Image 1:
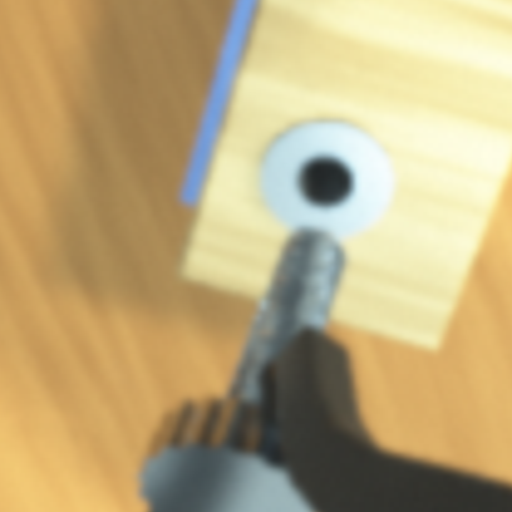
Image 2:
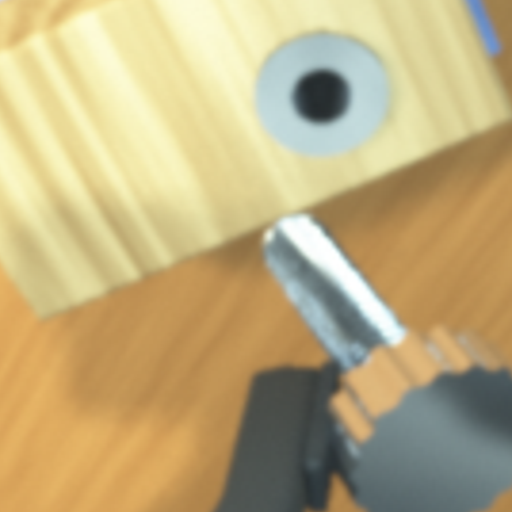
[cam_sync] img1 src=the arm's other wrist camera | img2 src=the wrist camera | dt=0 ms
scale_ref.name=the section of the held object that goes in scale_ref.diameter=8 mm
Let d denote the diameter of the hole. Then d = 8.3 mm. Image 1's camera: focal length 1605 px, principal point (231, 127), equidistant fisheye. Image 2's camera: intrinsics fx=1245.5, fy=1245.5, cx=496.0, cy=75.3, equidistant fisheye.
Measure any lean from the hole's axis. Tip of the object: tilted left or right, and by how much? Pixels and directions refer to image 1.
Right by 8°
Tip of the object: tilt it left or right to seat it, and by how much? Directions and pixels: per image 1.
Left by 8°
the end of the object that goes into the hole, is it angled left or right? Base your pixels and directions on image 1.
right
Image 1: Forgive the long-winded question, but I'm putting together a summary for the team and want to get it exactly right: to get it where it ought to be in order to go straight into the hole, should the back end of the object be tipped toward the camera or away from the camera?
Toward
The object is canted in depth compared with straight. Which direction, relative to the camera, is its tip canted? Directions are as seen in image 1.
Toward the camera
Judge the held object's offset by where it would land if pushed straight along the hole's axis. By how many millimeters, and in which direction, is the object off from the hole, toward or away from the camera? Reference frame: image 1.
6 mm toward the camera
